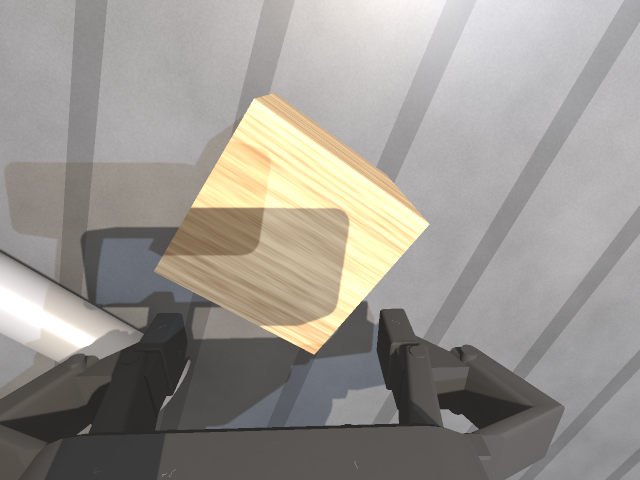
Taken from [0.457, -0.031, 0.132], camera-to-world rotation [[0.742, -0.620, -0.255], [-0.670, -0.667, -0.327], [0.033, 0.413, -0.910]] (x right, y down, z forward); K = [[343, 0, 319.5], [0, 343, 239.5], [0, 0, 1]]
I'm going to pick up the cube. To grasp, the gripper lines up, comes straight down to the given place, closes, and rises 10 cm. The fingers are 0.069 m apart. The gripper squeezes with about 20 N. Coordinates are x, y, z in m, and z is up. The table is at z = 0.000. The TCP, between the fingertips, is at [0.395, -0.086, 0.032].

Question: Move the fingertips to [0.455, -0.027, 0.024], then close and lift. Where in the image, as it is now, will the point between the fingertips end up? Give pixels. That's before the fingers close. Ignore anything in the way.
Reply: [291, 76]

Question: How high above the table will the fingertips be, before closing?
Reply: 0.024 m

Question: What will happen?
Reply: It slips out as the fingers close.

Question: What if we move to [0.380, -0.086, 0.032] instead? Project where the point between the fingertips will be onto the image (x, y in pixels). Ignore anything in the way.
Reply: [254, 355]

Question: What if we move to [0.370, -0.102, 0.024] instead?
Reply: [270, 374]
